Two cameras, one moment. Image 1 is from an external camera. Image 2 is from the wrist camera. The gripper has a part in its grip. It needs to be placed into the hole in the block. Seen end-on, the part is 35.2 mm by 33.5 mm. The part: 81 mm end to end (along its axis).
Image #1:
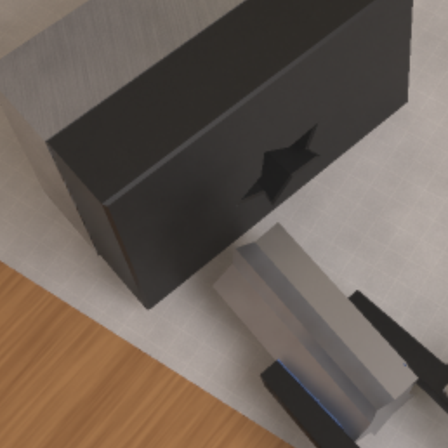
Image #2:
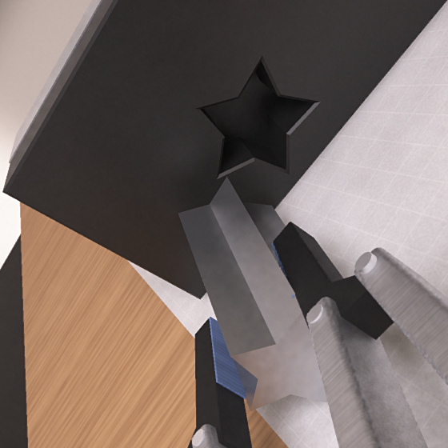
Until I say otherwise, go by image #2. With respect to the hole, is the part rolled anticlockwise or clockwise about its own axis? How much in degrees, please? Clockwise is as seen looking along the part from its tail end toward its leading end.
0 degrees
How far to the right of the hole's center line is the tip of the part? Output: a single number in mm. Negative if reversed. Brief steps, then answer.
Leading end at (224, 223), hole at (257, 125)
Gap along the axis ≈ 18.2 mm
Pushed straight in, it lands at (214, 203)
Its miss has a component of 36.3 px to the left
Scale that way ≈ 2.54 px/mm
Offset = 36.3 / 2.54 = 14.3 mm
Answer: -14.3
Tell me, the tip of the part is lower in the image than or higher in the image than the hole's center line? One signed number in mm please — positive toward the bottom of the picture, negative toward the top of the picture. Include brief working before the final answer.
Leading end at (224, 223), hole at (257, 125)
Gap along the axis ≈ 18.2 mm
Pushed straight in, it lands at (214, 203)
Its miss has a component of 76.2 px toward the bottom of the picture
Scale that way ≈ 2.51 px/mm
Offset = 76.2 / 2.51 = 30.4 mm
Answer: 30.4
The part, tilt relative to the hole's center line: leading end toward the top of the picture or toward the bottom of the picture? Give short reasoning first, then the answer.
Leading end at (224, 223)
50 mm back along its center line: (262, 299)
If it were straight, that would be at (259, 294)
The difference has a component of 4.9 px toward the bottom of the picture
At about 2.8 px/mm, that's 4.9 / 2.8 = 1.8 mm
Its tail end leans asin(1.8 / 50) = 2° that way, so its leading end points toward the top of the picture
Answer: Up
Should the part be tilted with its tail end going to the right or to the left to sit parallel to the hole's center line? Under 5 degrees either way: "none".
none
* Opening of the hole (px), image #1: (283, 168)
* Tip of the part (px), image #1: (249, 256)
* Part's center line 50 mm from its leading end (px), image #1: (333, 350)
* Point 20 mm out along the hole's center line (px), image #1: (315, 201)
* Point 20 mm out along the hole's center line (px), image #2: (272, 143)
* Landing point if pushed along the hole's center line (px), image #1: (220, 225)
